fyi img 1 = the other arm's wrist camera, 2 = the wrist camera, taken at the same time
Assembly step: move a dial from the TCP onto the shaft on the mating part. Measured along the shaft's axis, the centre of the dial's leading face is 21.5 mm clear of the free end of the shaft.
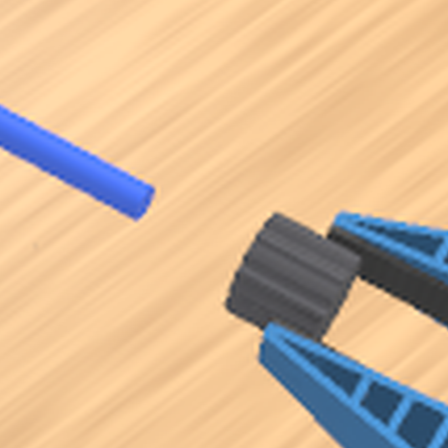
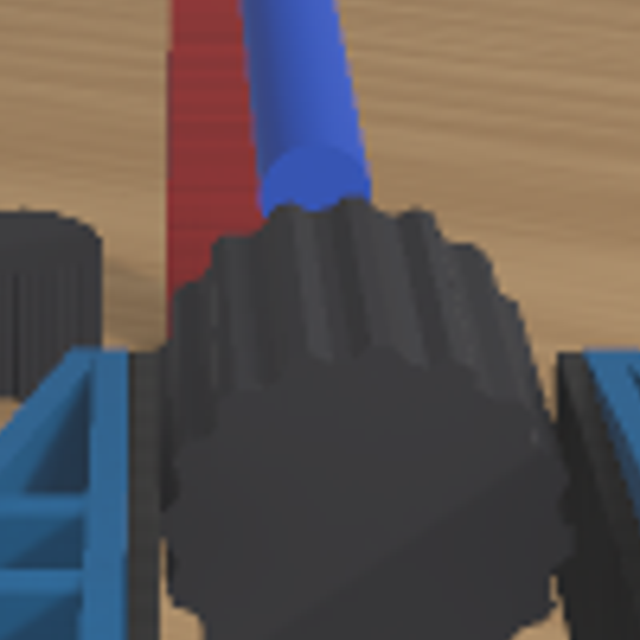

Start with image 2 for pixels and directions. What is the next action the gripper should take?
It's lined up and straight, so guide it straight on.
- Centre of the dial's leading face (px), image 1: (251, 261)
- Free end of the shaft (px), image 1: (144, 204)
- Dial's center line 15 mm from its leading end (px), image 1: (327, 302)
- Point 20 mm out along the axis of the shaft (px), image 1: (244, 257)
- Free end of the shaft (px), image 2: (316, 196)
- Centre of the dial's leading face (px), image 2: (341, 365)
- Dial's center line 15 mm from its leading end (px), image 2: (363, 516)
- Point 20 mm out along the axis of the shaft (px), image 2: (339, 352)
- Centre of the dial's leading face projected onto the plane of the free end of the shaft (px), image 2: (316, 196)
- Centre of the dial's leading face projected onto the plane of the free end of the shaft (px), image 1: (144, 204)
